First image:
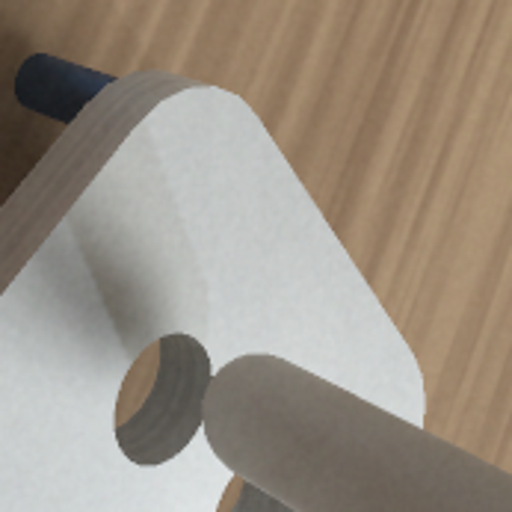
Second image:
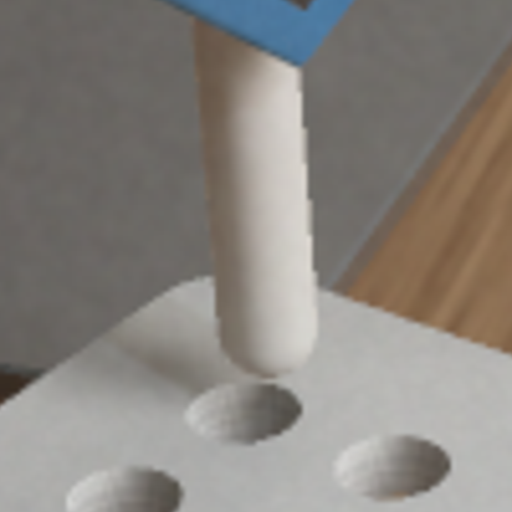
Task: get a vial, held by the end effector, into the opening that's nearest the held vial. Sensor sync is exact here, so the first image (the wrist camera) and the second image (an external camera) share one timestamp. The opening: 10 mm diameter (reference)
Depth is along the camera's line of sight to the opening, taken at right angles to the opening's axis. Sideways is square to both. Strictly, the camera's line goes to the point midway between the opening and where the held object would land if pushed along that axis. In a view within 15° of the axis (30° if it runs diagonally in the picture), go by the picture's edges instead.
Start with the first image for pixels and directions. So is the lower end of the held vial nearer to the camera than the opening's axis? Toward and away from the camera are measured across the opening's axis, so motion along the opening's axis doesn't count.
no
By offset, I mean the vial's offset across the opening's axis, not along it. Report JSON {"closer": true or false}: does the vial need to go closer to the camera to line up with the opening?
{"closer": true}
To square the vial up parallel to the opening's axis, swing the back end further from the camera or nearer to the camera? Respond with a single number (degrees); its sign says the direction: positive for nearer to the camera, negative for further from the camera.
0
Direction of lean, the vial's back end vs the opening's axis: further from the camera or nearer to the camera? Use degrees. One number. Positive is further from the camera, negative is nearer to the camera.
0
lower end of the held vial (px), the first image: (220, 393)
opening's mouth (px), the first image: (164, 399)
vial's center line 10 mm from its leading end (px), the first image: (320, 449)
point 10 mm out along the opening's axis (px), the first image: (259, 455)
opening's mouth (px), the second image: (244, 412)
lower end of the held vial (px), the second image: (270, 370)
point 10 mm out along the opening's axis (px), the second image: (235, 313)
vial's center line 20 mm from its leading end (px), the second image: (254, 167)
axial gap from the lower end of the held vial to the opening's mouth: 3 mm
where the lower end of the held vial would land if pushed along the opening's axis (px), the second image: (273, 401)
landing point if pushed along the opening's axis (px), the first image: (191, 377)
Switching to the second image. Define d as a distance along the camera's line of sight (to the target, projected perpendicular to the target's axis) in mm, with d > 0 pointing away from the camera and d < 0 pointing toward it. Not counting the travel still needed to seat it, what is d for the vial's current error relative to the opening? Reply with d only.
1
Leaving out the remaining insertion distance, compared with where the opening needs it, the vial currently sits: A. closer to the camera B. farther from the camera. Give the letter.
B
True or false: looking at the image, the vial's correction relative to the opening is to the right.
False
